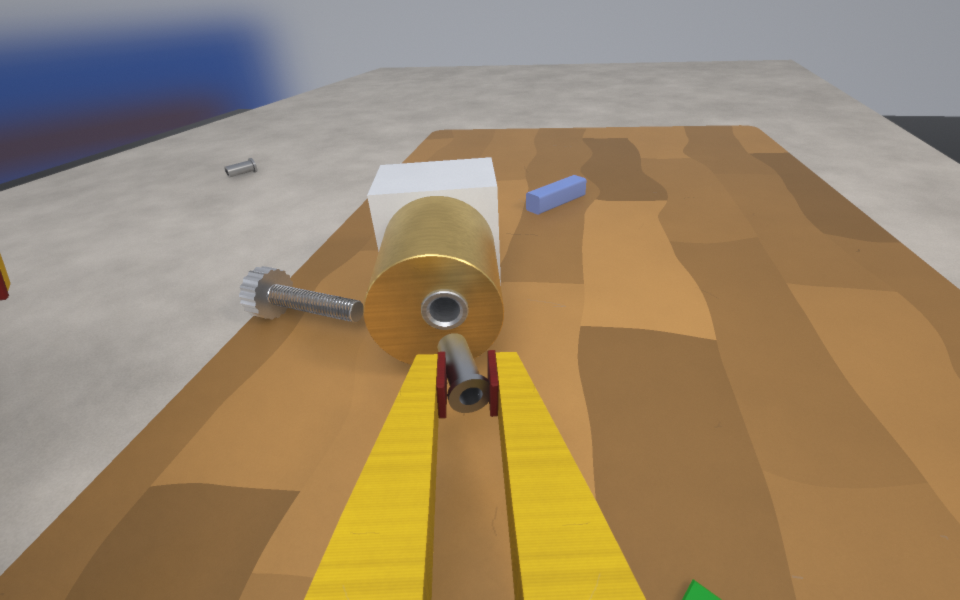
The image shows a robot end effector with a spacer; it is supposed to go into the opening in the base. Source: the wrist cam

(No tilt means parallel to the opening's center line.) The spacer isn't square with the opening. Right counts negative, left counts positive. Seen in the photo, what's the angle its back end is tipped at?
-13.3°
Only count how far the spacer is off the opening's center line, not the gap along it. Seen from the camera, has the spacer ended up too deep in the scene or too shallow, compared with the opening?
Too deep
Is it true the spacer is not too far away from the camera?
No
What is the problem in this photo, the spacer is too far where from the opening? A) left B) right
B
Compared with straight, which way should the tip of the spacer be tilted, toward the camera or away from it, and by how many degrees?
Toward the camera, 2.1°
